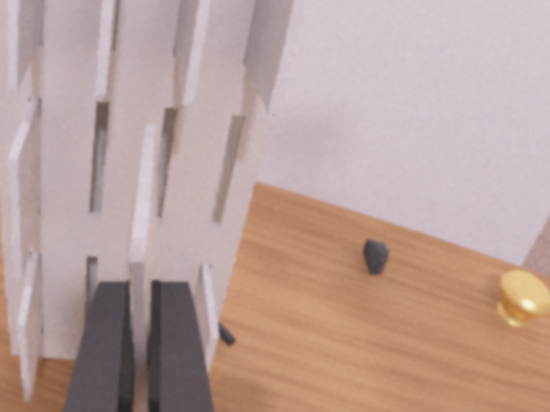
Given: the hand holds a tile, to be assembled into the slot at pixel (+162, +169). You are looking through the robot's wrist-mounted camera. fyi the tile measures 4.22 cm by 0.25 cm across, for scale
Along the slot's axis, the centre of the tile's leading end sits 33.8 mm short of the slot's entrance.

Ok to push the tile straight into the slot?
No. Swing the tile's tail end 3° right and 5° away from the camera, pivoting on its leading end. Roll it 7° clockwise, as seen from its tail end. Shift the tile 3.5 mm right and 11.7 mm away from the camera. Then slide it straight in.
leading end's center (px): [151, 199]
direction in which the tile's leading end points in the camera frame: [0.02, -0.57, 0.82]
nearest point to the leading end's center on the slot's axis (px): [166, 234]
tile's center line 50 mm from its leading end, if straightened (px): [156, 345]
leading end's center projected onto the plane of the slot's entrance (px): [150, 137]
